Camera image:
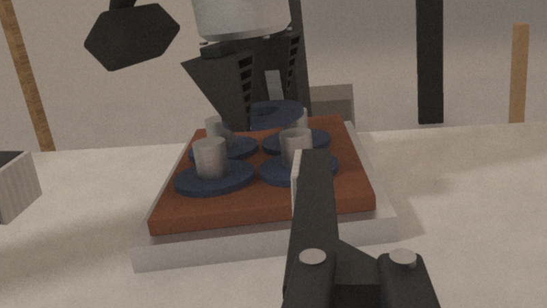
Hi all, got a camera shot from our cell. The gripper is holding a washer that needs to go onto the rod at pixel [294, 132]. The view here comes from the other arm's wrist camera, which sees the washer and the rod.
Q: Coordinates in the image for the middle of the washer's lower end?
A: (263, 118)
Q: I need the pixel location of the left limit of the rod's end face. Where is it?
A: (278, 134)
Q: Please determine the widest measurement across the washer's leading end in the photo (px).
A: 82
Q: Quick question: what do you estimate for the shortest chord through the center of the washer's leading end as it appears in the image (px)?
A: 22
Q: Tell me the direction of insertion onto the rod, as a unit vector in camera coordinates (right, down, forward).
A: [0.09, 0.93, 0.36]
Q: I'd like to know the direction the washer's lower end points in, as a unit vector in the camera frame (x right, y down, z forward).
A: [0.12, 0.92, 0.37]
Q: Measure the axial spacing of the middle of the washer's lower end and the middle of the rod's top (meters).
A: 0.009
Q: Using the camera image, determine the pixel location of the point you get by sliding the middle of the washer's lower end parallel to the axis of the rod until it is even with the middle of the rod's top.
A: (265, 132)
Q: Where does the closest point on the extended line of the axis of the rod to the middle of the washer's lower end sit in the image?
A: (293, 118)
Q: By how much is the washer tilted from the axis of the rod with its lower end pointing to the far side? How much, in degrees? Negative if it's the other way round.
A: 1
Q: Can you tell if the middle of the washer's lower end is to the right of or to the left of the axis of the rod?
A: Left
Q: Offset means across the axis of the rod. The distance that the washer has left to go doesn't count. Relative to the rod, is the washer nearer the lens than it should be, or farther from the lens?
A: Farther
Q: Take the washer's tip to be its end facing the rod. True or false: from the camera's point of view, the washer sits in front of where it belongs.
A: False
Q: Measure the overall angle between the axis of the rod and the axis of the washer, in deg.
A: 2
